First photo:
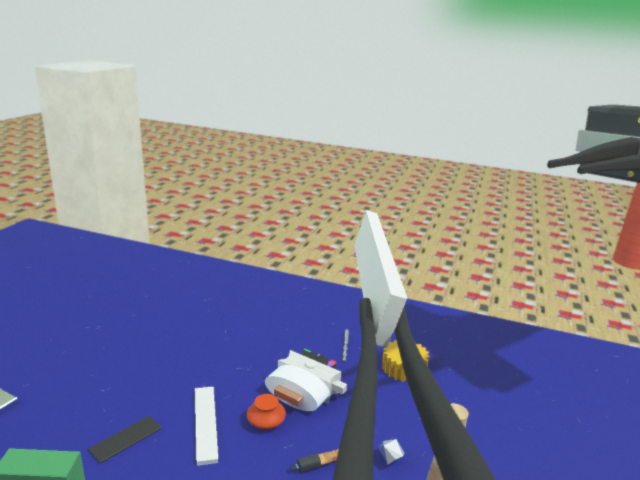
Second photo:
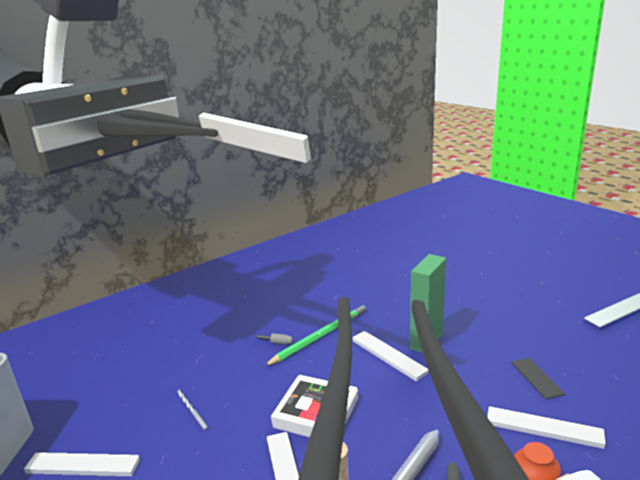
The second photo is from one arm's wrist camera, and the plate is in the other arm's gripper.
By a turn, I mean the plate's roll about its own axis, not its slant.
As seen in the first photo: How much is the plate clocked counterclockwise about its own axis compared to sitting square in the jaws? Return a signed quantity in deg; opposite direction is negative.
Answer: -14.9

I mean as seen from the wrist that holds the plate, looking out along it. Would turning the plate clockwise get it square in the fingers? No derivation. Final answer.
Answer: No

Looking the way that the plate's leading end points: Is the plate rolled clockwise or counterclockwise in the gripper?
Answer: Clockwise

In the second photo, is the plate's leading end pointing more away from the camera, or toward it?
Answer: Toward
